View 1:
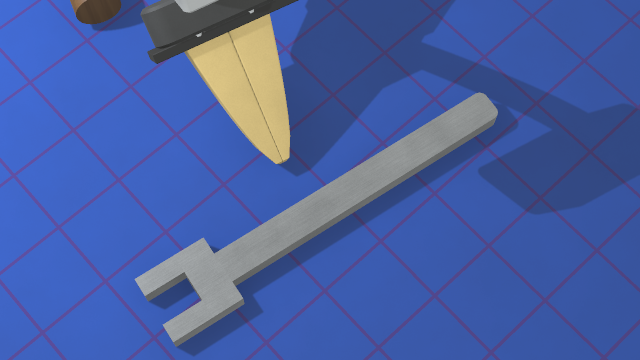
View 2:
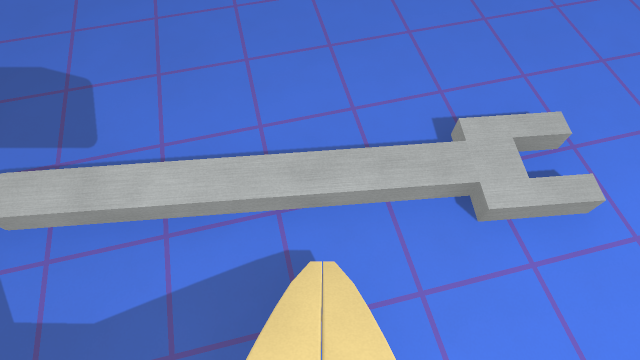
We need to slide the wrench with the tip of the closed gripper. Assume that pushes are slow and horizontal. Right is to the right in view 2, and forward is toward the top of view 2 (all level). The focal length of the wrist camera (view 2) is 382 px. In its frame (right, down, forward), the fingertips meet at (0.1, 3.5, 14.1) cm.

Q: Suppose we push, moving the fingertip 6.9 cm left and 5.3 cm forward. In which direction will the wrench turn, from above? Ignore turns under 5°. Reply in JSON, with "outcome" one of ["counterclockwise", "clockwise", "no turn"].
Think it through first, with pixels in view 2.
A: The push goes from (322, 274) to (163, 155).
In view 2, it goes mostly left.
The center of mass is at (319, 178).
The push's line passes below the center of mass.
Pushing left, below the center of mass, turns it clockwise.
Answer: {"outcome": "clockwise"}

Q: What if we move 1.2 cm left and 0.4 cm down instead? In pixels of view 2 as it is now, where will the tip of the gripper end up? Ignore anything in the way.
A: (291, 277)

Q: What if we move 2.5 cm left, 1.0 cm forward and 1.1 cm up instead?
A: (251, 236)
